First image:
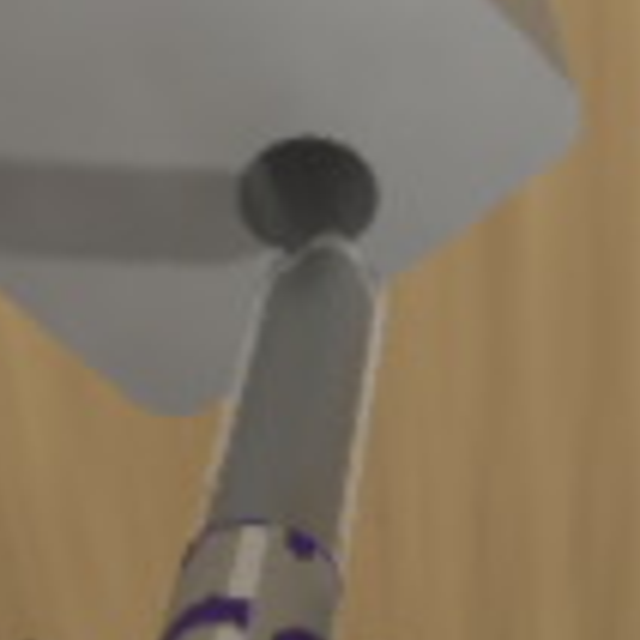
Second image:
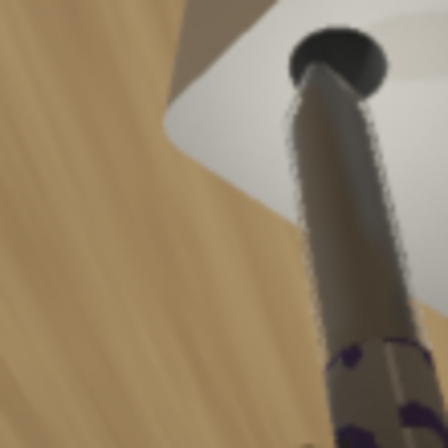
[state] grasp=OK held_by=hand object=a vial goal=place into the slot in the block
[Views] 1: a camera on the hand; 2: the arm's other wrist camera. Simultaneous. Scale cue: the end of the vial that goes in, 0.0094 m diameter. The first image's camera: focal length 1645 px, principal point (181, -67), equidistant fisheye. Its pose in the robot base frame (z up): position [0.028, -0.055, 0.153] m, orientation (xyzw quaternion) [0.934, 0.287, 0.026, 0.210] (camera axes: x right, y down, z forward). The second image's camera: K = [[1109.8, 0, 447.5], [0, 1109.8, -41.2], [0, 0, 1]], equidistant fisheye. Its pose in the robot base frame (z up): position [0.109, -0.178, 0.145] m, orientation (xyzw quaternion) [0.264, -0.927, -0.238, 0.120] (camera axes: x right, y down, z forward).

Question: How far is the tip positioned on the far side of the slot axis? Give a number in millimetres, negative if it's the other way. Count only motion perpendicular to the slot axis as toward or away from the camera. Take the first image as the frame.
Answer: 2.3
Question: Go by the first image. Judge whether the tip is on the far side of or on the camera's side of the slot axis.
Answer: far side
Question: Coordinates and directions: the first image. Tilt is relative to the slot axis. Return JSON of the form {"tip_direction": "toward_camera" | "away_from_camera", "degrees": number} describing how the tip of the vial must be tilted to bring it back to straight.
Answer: {"tip_direction": "toward_camera", "degrees": 5}
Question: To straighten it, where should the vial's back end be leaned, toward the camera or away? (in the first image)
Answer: It should be leaned away from the camera.
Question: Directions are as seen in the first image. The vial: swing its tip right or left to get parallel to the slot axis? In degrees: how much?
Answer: left, 6°
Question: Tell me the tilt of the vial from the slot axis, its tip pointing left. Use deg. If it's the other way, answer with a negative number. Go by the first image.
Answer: -6
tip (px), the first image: (333, 244)
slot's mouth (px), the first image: (307, 197)
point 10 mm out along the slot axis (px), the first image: (306, 270)
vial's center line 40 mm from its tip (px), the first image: (260, 580)
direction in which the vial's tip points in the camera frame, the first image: [0.19, -0.33, 0.93]
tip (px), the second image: (318, 70)
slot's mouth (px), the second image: (338, 67)
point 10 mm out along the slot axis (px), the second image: (339, 122)
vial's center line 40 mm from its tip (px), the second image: (378, 369)
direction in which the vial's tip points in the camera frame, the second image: [-0.21, -0.56, 0.80]
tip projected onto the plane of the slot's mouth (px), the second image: (318, 53)
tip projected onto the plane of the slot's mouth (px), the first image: (333, 220)
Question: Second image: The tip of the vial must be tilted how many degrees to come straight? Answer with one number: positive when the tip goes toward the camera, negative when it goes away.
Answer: -4°
